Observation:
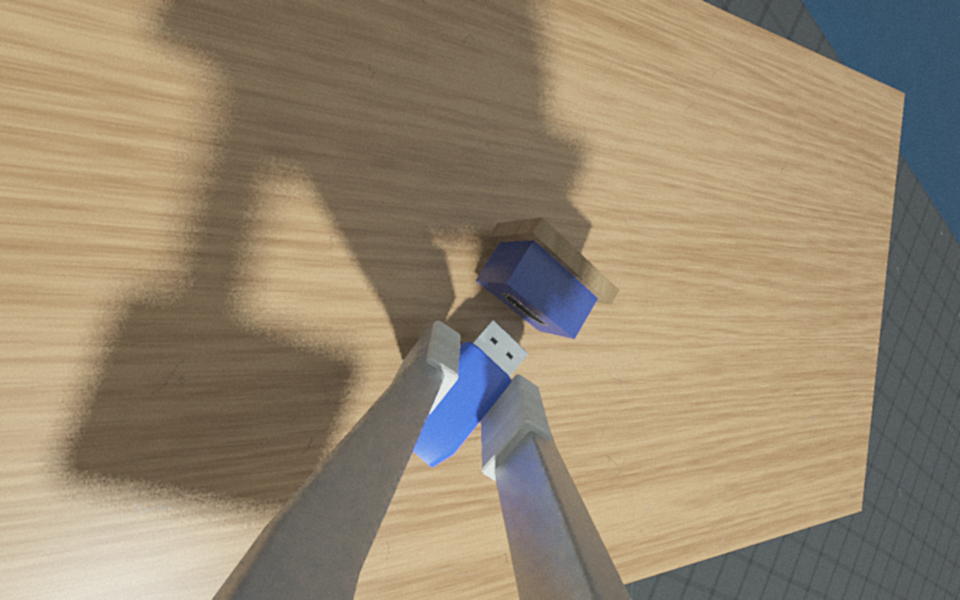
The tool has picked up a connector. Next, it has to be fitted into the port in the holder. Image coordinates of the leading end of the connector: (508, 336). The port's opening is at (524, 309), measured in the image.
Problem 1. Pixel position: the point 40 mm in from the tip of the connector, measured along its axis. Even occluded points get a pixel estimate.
(414, 450)
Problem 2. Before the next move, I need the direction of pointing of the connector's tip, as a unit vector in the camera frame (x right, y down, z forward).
[0.64, -0.72, 0.27]
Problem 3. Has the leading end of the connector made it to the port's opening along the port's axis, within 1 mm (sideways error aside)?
no
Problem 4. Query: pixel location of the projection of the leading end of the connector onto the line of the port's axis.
(508, 336)
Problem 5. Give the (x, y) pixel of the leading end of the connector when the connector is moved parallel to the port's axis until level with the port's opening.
(524, 310)
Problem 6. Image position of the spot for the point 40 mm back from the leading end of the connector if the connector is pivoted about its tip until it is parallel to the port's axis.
(431, 462)
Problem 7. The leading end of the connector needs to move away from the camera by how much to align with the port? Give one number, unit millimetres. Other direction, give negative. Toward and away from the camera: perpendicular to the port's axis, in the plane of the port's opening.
-0.7
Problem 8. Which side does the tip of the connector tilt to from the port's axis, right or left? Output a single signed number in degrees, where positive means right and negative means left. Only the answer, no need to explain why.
8
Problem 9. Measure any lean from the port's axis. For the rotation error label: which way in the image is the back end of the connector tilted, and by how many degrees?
Left, 8°
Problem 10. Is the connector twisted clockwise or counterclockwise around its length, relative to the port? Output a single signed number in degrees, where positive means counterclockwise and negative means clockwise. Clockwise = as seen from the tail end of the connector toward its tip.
14
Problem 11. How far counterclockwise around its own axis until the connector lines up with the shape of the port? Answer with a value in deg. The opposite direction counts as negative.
-14
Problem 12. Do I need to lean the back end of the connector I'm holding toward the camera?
No.
